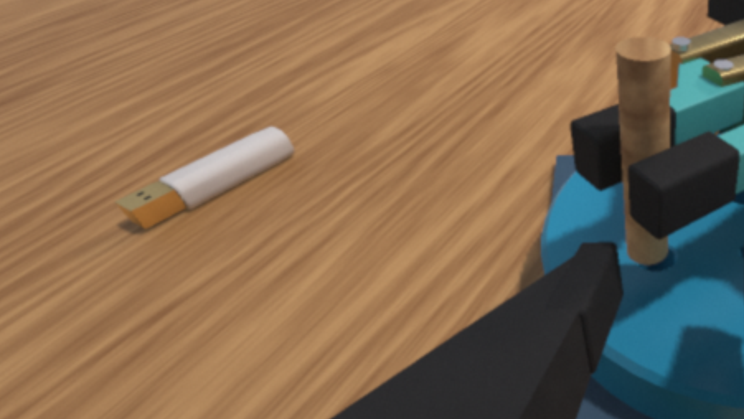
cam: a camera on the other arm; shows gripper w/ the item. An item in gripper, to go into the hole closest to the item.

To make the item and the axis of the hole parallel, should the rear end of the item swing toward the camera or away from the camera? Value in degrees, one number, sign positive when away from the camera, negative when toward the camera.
0

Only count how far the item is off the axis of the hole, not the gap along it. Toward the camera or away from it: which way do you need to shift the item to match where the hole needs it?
Away

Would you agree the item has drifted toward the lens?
Yes

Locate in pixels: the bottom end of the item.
(647, 250)

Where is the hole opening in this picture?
(655, 255)

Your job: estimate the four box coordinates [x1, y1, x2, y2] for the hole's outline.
[636, 242, 675, 269]

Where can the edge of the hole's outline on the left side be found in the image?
(635, 256)

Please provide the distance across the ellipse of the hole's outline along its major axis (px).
39 px

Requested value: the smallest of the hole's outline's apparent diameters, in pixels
27 px

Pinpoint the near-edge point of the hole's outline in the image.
(655, 269)

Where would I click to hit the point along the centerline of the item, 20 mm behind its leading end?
(646, 179)

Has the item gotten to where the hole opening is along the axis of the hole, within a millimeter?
no

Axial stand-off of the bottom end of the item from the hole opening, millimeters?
9 mm

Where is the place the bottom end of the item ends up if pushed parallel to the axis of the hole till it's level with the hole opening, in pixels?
(647, 276)

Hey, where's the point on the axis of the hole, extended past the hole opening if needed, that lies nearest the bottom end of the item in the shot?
(655, 229)

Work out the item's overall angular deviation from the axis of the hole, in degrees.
0 degrees
